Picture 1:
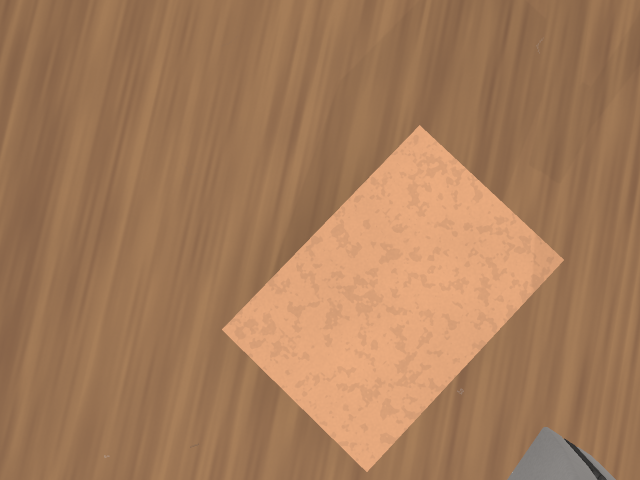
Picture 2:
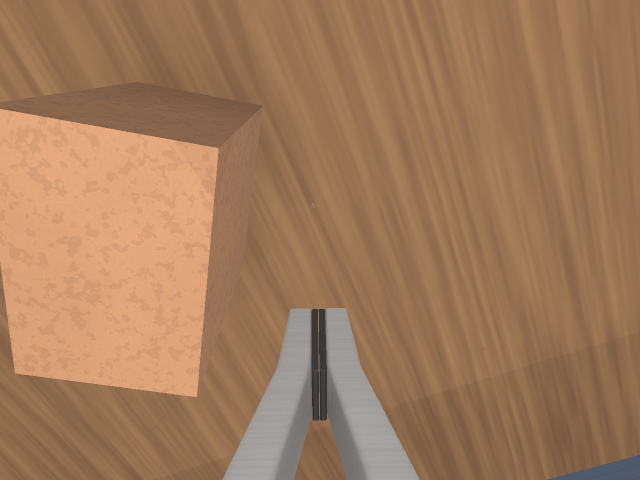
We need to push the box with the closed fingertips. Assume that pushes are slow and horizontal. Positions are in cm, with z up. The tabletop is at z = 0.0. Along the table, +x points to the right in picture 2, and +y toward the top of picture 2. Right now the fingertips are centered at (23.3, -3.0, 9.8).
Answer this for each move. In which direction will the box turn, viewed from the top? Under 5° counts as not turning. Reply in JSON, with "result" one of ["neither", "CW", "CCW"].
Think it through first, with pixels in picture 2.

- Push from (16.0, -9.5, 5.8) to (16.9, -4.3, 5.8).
Center of mass: (162, 214)
Path: (146, 405) to (148, 298)
The line of the push goes through the center of mass.
That leaves almost no lever to turn it.
Answer: {"result": "neither"}
